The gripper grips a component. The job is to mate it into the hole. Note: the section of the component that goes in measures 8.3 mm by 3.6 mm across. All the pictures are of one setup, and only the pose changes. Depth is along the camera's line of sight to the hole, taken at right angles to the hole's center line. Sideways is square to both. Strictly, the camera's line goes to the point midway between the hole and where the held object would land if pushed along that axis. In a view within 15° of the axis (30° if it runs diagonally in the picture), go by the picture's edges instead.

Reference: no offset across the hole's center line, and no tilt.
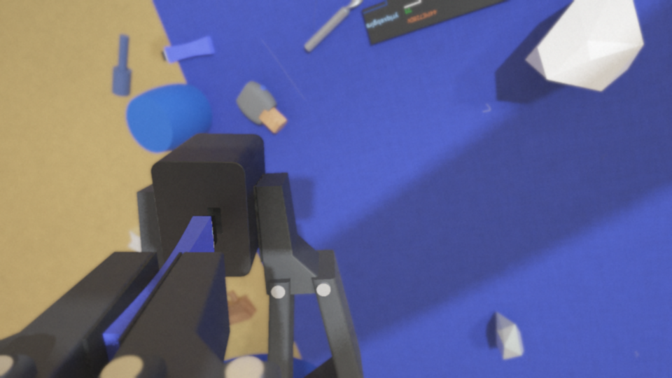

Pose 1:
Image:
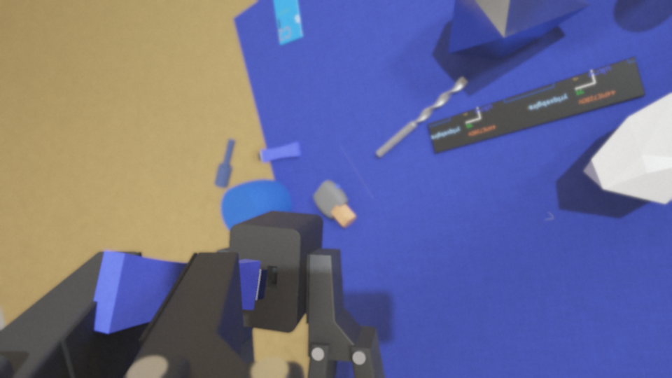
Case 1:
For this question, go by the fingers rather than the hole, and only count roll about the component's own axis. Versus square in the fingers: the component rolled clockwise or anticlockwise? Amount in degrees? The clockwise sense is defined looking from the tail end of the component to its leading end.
Clockwise, 6.6°
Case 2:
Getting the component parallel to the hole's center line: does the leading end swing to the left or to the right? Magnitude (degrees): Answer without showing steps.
Left, 9.0°

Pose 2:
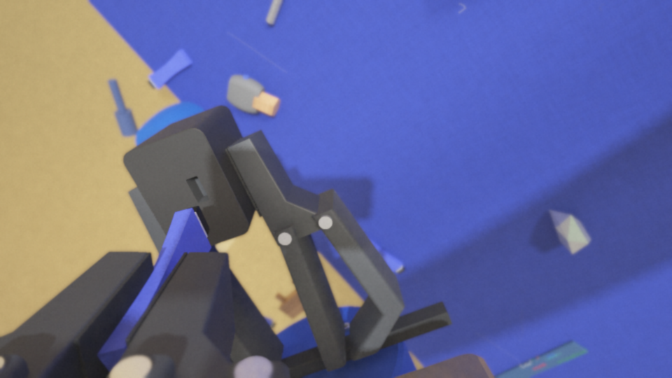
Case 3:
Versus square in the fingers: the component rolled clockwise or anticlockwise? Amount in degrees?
Anticlockwise, 15.5°
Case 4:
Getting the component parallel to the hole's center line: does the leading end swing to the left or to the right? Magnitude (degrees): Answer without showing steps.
Right, 3.0°

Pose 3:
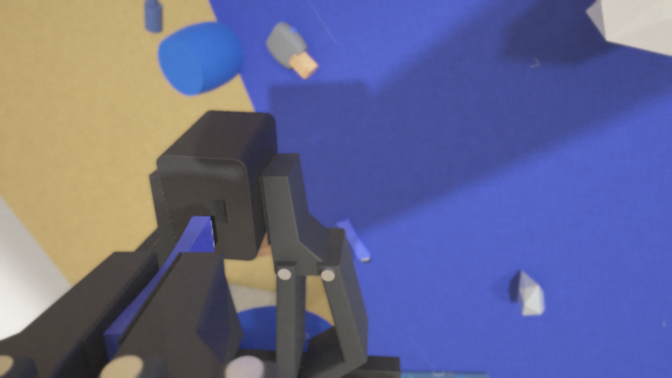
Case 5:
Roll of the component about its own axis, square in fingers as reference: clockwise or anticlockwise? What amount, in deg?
Anticlockwise, 1.6°

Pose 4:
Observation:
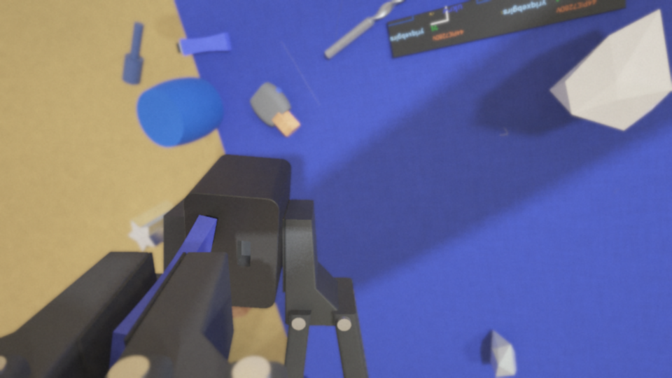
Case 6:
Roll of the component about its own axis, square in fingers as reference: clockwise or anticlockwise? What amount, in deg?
Clockwise, 14.4°

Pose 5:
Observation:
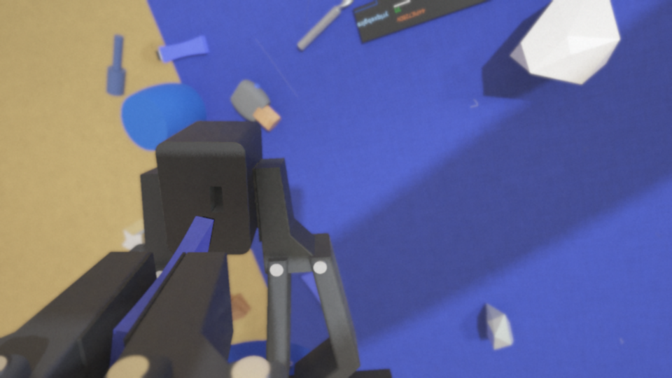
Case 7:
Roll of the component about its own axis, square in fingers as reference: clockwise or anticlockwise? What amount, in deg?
Clockwise, 13.9°
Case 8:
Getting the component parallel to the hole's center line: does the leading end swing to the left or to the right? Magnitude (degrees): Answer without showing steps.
0.0°

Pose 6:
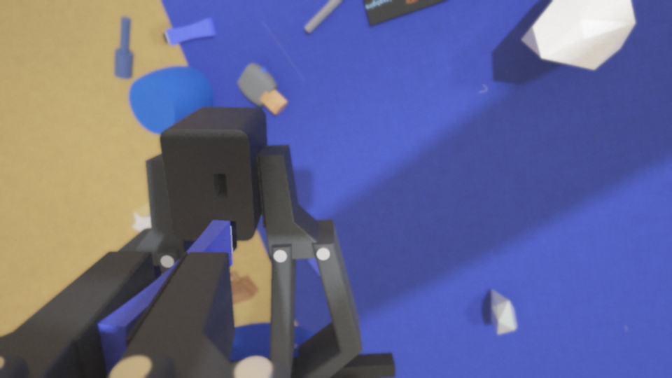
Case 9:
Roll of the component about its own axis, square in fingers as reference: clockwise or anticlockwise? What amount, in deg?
Clockwise, 0.3°
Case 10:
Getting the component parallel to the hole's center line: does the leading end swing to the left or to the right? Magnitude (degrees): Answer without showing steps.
Left, 9.2°

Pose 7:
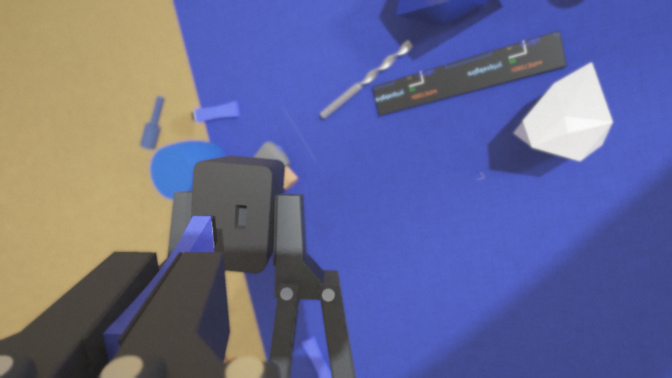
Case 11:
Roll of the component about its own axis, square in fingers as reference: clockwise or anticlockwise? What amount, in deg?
0.0°
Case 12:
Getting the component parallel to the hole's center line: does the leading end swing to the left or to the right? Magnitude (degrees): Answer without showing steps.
Right, 0.9°
